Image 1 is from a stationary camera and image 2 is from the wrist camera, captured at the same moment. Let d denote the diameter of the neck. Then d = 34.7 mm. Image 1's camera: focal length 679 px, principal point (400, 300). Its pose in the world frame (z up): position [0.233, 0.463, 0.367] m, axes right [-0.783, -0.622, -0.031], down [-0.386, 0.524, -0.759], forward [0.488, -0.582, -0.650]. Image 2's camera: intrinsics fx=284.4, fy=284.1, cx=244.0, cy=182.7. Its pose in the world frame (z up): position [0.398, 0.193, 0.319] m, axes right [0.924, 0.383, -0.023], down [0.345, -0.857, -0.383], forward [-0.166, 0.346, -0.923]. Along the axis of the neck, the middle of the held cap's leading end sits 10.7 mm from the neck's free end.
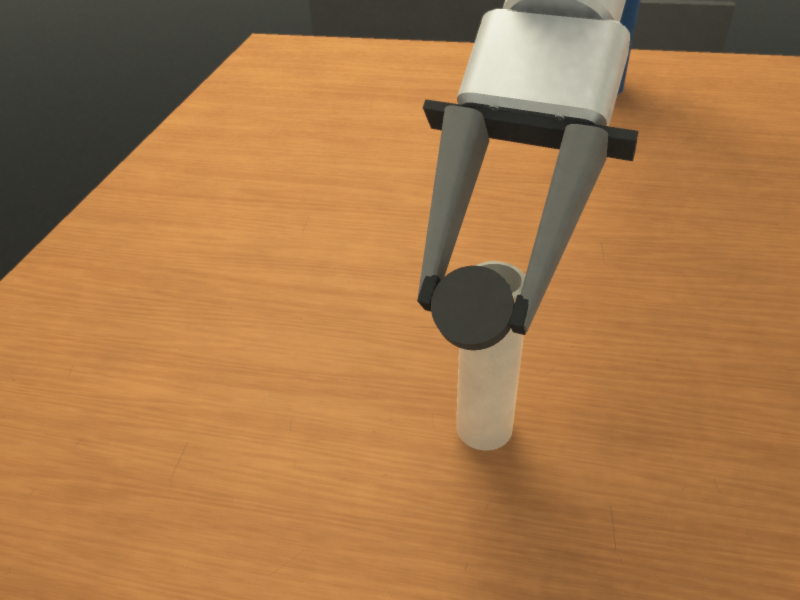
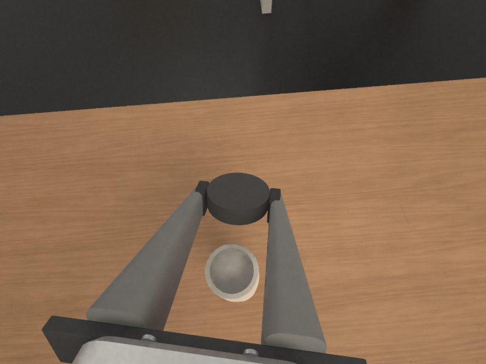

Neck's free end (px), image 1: (495, 279)
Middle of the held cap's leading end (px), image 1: (474, 311)
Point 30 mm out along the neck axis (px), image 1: (499, 234)
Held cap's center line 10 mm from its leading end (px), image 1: (472, 305)
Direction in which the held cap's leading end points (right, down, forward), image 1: [0.23, 0.32, 0.92]
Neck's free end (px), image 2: (231, 270)
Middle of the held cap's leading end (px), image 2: (237, 204)
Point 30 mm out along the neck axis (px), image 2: (228, 264)
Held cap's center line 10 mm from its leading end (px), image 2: (238, 192)
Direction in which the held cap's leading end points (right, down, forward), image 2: [-0.04, 0.81, 0.58]
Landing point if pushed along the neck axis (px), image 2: (238, 209)
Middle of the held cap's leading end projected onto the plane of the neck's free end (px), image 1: (473, 327)
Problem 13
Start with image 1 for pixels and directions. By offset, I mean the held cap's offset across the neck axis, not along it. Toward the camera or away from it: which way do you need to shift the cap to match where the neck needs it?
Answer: Away
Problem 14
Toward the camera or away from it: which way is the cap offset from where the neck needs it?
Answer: Toward
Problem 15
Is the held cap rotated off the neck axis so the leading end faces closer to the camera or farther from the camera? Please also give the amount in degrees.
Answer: 31.3° farther
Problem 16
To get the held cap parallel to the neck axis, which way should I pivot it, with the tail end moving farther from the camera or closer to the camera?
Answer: Farther
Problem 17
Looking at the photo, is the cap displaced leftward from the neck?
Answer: Yes
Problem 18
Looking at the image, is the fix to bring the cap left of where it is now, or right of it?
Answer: The fix is to bring it right.
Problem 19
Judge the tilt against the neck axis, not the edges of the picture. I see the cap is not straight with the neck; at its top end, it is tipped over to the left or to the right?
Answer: It is tipped to the left.
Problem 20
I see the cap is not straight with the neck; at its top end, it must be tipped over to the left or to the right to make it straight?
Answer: It must be tipped to the right.
